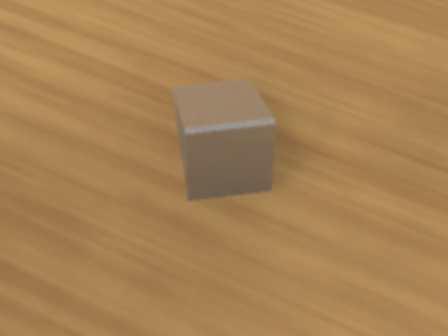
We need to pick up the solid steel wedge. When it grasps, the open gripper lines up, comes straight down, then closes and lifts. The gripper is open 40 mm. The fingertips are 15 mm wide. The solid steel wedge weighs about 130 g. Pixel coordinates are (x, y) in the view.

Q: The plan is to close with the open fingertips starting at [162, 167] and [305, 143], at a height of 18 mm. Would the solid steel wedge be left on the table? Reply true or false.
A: false
